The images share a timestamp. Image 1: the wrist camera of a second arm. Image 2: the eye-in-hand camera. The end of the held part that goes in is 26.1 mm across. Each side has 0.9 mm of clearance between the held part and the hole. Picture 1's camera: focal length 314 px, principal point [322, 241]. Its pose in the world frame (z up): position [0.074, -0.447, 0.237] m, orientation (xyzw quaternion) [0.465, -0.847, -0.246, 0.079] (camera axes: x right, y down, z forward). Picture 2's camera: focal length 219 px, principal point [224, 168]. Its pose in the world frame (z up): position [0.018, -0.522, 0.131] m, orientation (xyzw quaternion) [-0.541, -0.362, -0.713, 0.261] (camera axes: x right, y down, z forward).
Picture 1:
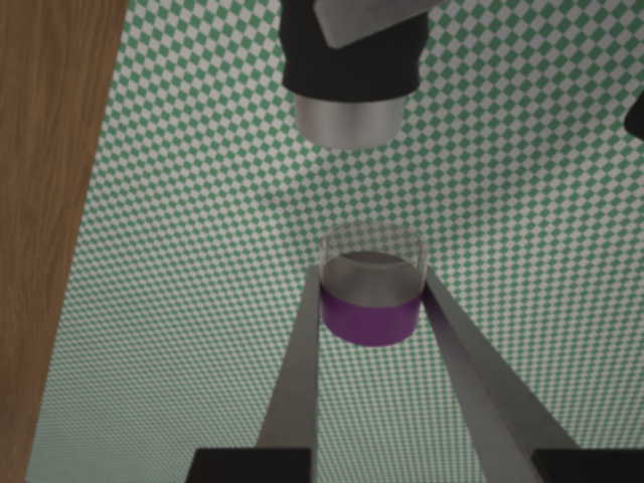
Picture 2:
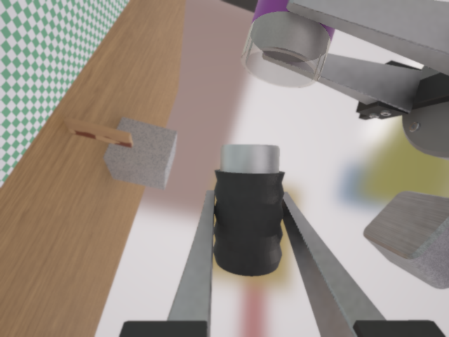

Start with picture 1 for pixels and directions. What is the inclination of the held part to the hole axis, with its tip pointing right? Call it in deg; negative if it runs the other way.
-2
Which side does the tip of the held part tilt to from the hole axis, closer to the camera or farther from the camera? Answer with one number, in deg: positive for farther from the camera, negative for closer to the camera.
+16
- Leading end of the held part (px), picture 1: [347, 127]
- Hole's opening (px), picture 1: [373, 239]
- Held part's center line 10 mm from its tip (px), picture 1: [349, 85]
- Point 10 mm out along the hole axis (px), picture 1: [375, 207]
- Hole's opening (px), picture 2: [278, 70]
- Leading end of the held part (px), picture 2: [249, 145]
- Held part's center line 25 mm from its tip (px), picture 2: [248, 201]
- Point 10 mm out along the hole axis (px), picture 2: [271, 95]
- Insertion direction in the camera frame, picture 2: [0.29, -0.96, -0.04]
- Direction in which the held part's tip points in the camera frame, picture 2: [0.02, -1.00, -0.06]
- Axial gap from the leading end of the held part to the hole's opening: 31.1 mm
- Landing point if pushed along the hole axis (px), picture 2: [271, 77]
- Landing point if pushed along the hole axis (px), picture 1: [344, 238]
